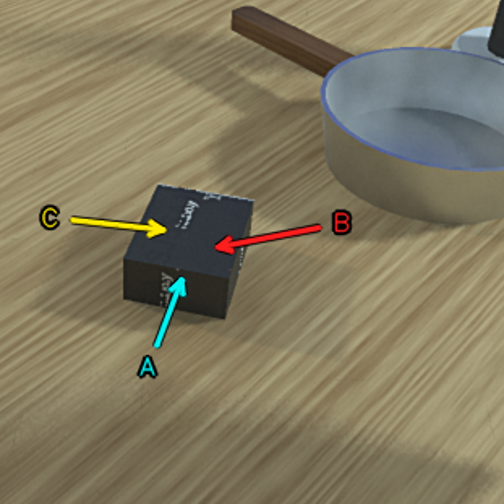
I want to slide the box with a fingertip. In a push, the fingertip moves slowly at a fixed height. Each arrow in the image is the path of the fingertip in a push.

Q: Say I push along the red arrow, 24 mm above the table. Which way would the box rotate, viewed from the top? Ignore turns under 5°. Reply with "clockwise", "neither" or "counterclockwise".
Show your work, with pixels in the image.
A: The push goes from (318, 227) to (218, 247).
In the image, it goes mostly left.
The center of mass is at (190, 248). Projected to the push's height, it's at (190, 236).
The push's line passes below the center of mass.
Pushing left, below the center of mass, turns it clockwise.
Answer: clockwise
